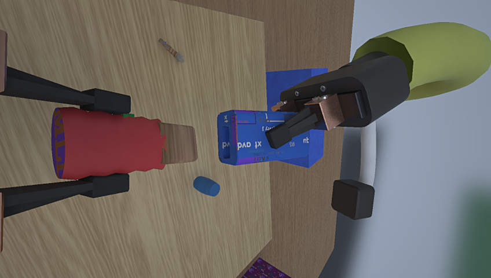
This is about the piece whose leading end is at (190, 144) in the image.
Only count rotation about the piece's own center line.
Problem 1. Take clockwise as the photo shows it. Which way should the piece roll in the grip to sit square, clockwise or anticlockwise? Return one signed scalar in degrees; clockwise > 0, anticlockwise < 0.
9.1
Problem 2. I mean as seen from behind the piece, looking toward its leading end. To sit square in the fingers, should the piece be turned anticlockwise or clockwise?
Clockwise
